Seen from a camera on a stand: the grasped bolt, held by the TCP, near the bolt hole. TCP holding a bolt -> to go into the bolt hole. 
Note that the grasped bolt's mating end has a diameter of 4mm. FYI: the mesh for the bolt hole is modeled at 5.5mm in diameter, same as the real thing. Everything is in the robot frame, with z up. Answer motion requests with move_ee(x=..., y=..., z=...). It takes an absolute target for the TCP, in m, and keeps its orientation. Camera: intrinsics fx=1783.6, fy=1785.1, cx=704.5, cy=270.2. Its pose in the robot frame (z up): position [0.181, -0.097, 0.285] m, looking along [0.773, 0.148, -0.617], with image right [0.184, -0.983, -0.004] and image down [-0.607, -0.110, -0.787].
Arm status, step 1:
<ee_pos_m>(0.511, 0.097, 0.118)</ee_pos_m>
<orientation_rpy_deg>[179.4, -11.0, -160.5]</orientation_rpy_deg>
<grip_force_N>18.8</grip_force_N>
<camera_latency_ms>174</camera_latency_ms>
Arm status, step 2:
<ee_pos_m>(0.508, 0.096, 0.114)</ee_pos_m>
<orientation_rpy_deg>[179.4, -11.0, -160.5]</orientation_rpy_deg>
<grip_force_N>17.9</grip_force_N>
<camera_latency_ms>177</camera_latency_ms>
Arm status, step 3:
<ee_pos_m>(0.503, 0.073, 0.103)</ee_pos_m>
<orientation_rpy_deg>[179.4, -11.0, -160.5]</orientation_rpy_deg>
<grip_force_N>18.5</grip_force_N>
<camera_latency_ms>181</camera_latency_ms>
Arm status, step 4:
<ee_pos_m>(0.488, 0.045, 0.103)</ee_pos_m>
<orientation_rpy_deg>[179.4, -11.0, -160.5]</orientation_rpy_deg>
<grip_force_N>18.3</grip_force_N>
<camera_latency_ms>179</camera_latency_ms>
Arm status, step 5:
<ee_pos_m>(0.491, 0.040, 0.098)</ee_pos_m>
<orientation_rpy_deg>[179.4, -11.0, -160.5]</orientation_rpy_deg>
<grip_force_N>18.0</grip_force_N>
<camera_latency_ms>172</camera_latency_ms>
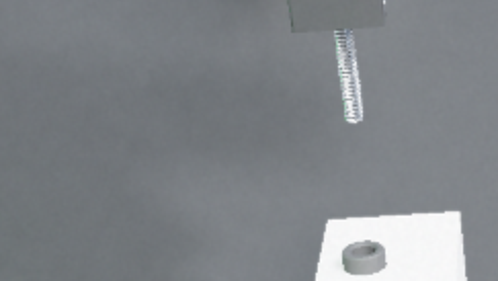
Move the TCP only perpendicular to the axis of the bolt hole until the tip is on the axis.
move_ee(x=0.487, y=0.040, z=0.099)
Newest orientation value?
[179.4, -11.0, -160.5]
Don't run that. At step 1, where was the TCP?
(0.511, 0.097, 0.118)
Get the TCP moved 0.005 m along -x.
move_ee(x=0.486, y=0.040, z=0.098)
